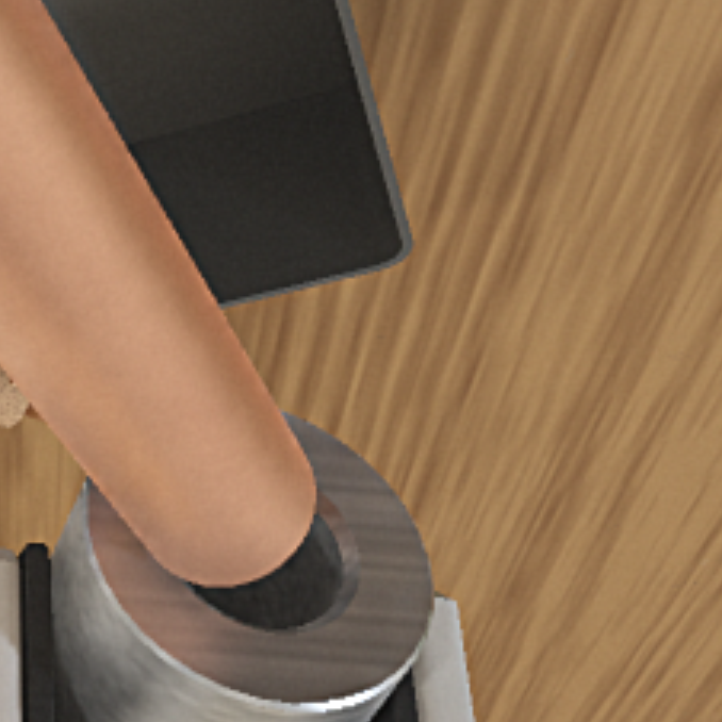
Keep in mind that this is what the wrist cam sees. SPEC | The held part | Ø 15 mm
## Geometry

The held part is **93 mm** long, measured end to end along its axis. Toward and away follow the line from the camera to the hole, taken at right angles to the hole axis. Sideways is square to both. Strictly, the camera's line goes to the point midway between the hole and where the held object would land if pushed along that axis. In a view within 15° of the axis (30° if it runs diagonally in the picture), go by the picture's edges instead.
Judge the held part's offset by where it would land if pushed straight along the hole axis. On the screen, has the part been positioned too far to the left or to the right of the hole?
It has been positioned too far to the left.
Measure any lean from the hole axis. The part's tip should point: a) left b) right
a
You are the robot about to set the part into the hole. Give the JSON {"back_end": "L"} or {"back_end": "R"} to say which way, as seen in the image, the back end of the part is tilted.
{"back_end": "L"}
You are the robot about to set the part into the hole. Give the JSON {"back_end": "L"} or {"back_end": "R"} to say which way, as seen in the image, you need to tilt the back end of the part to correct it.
{"back_end": "R"}
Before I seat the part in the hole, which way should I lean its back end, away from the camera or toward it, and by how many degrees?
Away from the camera, by 27 degrees.
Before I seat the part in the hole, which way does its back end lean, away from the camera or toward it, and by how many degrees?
Toward the camera, by 27 degrees.
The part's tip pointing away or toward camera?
away
